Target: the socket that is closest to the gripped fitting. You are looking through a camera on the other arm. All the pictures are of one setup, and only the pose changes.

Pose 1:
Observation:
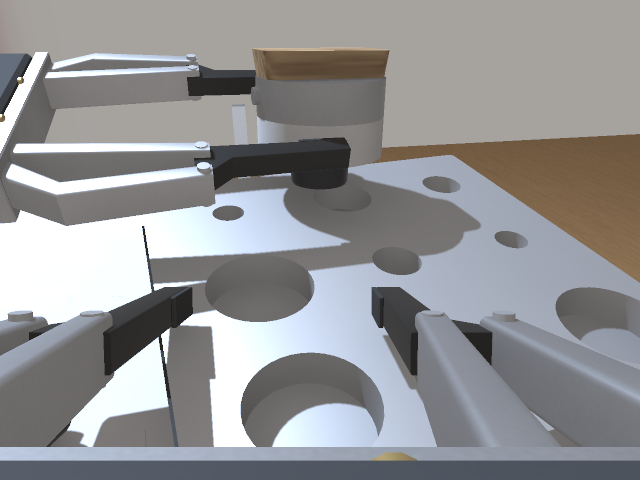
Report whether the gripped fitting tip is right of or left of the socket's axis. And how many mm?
Left, 11.9 mm

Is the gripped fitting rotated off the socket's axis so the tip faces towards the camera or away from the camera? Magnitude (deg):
Towards, 9°

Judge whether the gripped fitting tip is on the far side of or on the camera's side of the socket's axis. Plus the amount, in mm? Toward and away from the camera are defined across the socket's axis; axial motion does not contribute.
Far side, 1.2 mm

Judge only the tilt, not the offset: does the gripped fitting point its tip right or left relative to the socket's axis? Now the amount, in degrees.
Right, 2°

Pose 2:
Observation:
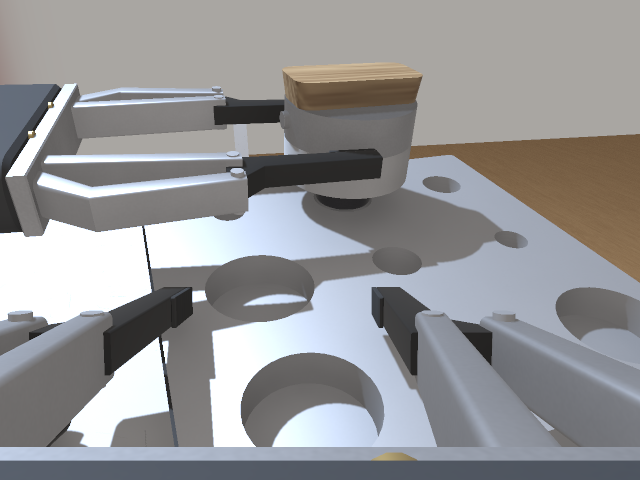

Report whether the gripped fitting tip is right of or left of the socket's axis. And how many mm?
0.0 mm

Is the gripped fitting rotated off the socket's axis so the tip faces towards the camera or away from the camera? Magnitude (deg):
0°

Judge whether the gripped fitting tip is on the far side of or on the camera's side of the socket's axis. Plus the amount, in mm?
0.0 mm

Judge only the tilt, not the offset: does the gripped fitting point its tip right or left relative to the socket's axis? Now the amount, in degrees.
0°

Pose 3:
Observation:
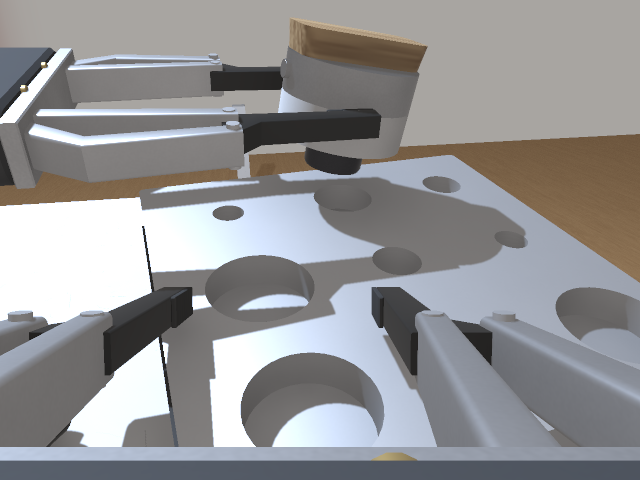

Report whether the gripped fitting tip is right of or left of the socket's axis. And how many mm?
Left, 6.5 mm

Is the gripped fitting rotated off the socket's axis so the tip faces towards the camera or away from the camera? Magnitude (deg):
Towards, 5°

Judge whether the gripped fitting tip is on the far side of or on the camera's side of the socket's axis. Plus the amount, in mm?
Far side, 3.3 mm

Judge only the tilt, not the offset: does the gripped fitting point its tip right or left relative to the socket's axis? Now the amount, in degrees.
Left, 8°
